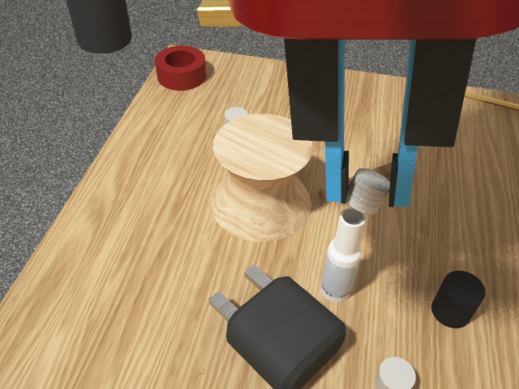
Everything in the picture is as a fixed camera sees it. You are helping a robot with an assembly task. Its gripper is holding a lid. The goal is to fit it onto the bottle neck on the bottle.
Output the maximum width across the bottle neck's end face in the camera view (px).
26 px
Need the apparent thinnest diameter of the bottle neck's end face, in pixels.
19 px
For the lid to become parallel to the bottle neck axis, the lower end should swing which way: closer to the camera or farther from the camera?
farther
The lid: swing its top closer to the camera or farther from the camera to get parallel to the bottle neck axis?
closer
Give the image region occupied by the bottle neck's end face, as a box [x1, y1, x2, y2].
[339, 207, 366, 226]
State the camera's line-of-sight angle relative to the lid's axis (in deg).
61 degrees
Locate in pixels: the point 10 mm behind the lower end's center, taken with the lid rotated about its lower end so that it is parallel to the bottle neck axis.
(364,184)
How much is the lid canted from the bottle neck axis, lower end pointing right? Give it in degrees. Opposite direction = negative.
-14
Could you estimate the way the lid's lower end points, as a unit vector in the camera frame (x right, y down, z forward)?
[-0.33, 0.77, 0.54]
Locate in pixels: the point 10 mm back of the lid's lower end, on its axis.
(371,182)
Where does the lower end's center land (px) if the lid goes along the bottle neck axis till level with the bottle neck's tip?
(356,217)
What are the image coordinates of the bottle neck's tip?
(352,216)
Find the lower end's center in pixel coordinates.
(360,202)
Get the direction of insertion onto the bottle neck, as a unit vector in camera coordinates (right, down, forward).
[-0.02, 0.68, 0.73]
